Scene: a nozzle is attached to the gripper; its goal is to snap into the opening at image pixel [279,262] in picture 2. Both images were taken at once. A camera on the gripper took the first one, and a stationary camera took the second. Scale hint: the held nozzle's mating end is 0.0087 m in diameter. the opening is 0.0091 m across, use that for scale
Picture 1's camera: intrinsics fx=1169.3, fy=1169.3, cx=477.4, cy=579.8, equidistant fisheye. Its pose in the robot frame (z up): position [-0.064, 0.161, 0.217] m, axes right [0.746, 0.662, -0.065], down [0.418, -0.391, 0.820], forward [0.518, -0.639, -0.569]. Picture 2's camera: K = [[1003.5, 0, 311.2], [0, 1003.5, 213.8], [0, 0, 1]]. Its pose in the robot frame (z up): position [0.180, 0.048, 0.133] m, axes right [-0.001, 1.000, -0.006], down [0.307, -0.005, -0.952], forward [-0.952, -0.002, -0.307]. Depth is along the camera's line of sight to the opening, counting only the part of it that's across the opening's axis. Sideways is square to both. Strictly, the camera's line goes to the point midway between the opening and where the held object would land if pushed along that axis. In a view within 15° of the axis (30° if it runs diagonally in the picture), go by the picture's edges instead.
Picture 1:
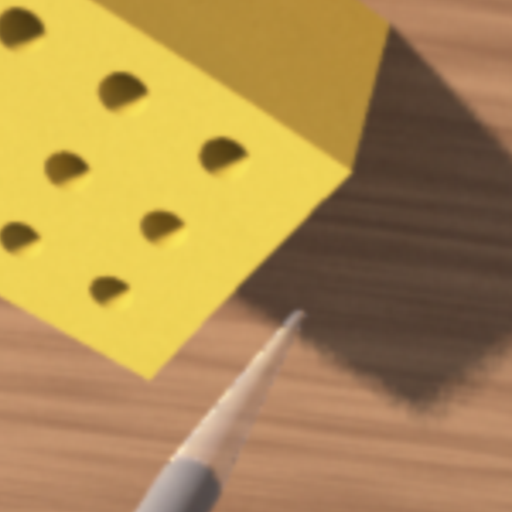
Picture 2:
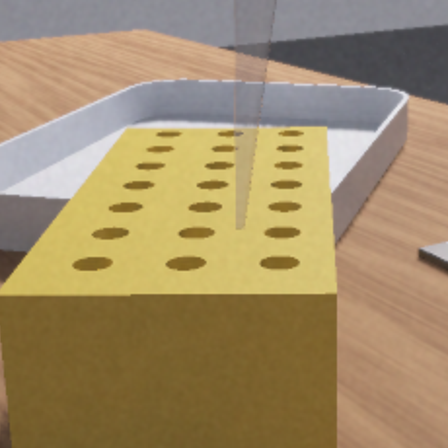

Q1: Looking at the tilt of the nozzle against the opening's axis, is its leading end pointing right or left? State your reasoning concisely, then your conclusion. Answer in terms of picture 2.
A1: Leading end at [240, 228]
30 mm back along its center line: [250, 73]
If it were straight, that would be at [235, 75]
The difference has a component of 14.2 px right
At about 5.29 px/mm, that's 14.2 / 5.29 = 2.7 mm
Its back end leans asin(2.7 / 30) = 5° that way, so its leading end points left
So: Left

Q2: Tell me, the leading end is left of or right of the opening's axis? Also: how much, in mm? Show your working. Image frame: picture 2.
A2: Leading end at [240, 228], opening at [279, 262]
Gap along the axis ≈ 16.4 mm
Pushed straight in, it lands at [242, 306]
Its miss has a component of 38.3 px left
Scale that way ≈ 4.73 px/mm
Offset = 38.3 / 4.73 = 8.1 mm
So: 8.1 mm left

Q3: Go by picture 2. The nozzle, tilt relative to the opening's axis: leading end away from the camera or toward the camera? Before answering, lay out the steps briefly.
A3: If it were straight, the nozzle would be seen about 71° from end-on
It's seen about 85° from end-on
Its back end leans 85 - 71 = 14° away from the camera, so its leading end points toward the camera
So: Toward

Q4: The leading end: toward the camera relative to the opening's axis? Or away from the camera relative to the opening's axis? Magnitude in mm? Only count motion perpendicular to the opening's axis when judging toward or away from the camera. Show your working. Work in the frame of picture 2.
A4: Picture 2: leading end at [240, 228], opening at [279, 262]
Picture 1: leading end at [300, 314], opening at [224, 158]
Let g be the gap along the axis, d the offset away from picture 2's camera, and s the offset to the right in picture 2
s ≈ -8.1 mm
In picture 2 it looks 6.8 mm out along the axis: 0.94 g + 0.35 d + 0.01 s = 6.8
In picture 1 it looks 21.7 mm across the axis (right is positive): -0.97 d + 0.22 s = 21.7
Solving: g = 16.3 mm, d = -24.2 mm
So: 24.2 mm toward
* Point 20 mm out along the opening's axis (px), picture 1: [196, 230]
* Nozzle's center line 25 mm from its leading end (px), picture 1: [249, 392]
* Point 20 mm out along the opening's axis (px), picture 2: [278, 176]
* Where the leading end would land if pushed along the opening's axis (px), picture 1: [315, 253]

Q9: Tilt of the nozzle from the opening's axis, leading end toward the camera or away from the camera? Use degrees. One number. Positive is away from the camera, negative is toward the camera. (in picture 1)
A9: 9

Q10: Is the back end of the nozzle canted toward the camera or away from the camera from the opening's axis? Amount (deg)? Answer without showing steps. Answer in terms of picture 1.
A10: 9° toward
